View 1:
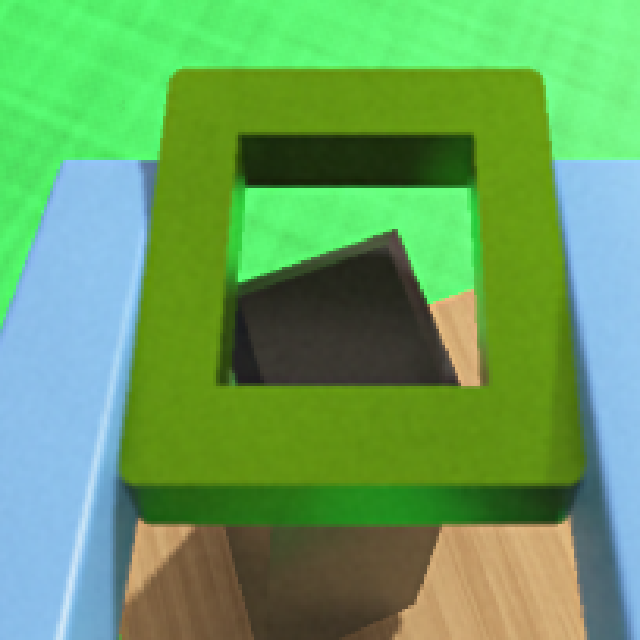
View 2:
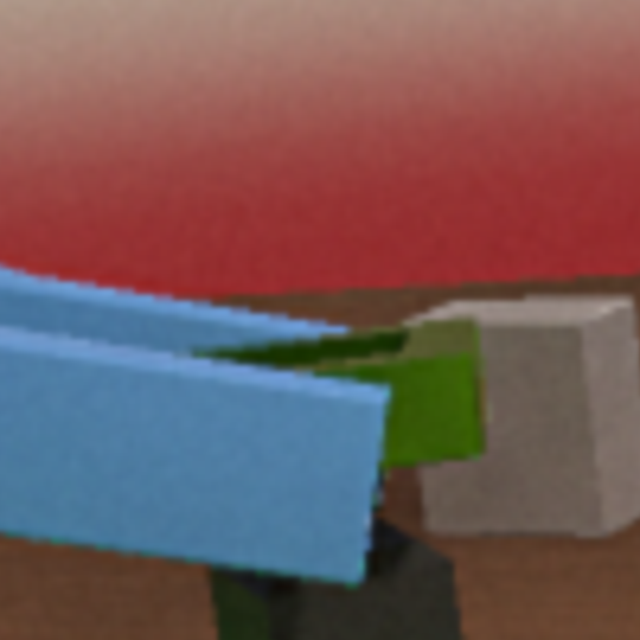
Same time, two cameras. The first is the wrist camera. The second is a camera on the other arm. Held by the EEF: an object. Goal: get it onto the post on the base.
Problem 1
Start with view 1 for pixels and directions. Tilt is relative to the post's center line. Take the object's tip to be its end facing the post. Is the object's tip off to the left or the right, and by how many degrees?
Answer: The right, 4°
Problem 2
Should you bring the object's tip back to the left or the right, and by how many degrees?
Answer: The left, 4°
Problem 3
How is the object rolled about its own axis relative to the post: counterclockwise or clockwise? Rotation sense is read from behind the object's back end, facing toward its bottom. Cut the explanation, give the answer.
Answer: Clockwise
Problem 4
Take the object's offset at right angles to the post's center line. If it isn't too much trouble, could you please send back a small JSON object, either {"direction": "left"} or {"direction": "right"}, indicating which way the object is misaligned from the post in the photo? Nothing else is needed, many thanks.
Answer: {"direction": "right"}
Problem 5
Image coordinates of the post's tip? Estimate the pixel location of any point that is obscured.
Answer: [340, 347]
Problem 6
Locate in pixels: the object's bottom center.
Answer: [355, 301]
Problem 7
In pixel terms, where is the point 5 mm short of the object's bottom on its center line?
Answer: [355, 275]
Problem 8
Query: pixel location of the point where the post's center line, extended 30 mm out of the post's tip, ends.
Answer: [364, 173]
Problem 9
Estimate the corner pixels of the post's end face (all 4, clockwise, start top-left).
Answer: [237, 296], [387, 244], [449, 400], [288, 464]
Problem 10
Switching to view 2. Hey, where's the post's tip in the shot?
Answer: [324, 541]
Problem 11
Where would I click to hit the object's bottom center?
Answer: [315, 454]
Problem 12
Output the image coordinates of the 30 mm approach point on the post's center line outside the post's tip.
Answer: [279, 221]
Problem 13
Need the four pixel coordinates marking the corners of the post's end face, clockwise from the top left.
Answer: [229, 542], [371, 513], [422, 540], [275, 570]
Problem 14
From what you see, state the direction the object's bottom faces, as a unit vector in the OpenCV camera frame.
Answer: [0.11, 0.97, 0.23]
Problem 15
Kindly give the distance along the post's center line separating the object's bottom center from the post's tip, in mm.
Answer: 8.5 mm
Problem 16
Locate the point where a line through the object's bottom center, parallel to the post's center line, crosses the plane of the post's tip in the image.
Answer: [327, 542]
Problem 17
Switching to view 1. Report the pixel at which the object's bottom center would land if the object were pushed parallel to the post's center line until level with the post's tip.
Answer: [349, 344]
